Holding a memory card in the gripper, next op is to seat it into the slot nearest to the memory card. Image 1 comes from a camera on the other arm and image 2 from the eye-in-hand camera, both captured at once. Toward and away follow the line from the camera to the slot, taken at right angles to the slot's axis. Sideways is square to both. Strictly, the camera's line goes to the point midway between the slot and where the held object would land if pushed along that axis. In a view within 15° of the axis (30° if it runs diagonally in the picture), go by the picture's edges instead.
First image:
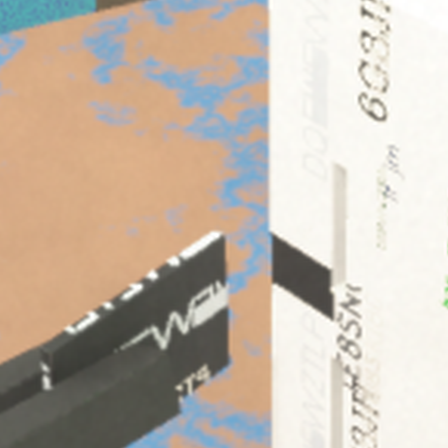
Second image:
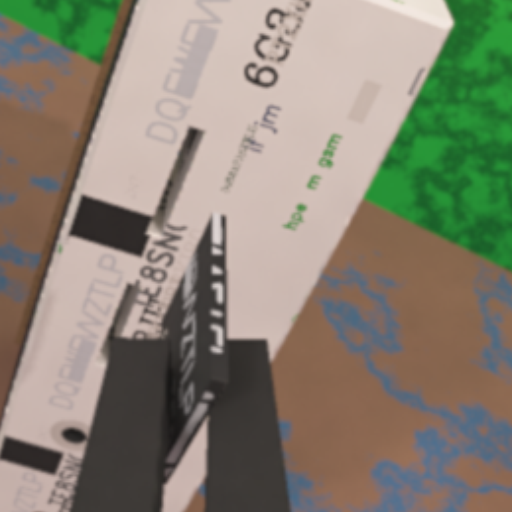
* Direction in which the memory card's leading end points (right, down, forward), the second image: [-0.02, -0.51, 0.86]
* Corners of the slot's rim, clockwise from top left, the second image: [189, 126], [204, 131], [161, 237], [147, 232]
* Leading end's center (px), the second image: [192, 269]

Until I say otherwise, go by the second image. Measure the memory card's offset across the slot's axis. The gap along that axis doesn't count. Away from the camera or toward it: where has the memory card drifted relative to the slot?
Toward it
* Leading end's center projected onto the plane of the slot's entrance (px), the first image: [356, 218]
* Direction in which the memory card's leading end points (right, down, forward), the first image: [0.63, -0.40, 0.67]
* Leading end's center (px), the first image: [223, 298]
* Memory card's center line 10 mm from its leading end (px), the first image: [172, 333]
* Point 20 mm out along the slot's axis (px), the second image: [165, 254]

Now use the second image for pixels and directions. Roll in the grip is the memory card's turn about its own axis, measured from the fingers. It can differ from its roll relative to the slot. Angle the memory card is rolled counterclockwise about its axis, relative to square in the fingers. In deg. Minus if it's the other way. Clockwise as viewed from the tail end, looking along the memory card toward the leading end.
-21
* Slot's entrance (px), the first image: [338, 231]
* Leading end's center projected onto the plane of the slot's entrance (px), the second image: [201, 171]
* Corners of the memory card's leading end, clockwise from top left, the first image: [215, 229], [226, 236], [230, 364], [220, 357]
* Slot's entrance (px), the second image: [174, 184]
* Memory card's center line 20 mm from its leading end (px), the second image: [189, 367]

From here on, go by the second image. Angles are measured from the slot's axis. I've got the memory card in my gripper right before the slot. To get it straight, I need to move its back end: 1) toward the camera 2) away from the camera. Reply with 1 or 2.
1

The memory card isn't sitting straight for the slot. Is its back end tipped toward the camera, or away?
Away

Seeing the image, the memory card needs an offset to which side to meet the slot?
The left

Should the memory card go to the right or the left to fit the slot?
It should go to the left.

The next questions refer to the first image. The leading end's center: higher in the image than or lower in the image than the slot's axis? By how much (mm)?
0.4 mm higher
